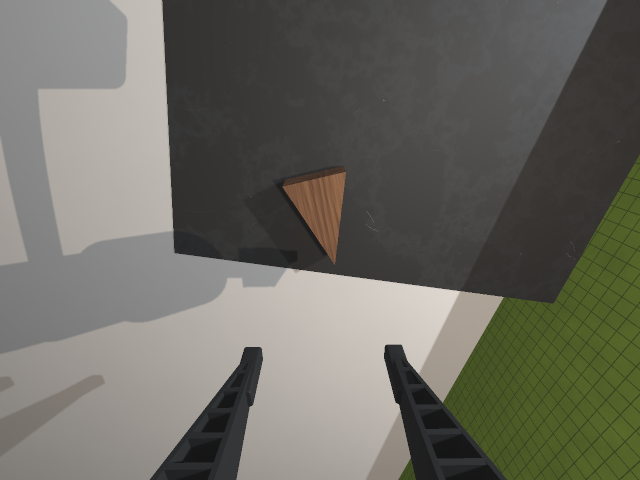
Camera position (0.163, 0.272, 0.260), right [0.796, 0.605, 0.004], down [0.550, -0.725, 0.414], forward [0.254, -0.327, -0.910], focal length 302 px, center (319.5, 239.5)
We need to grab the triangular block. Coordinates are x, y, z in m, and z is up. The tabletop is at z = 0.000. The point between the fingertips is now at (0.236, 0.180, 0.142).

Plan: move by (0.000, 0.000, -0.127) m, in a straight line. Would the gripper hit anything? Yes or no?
No

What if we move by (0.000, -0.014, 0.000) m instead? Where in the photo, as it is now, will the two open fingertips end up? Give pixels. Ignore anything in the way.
(248, 368) and (366, 366)

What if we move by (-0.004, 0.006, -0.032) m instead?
(271, 304) and (375, 302)
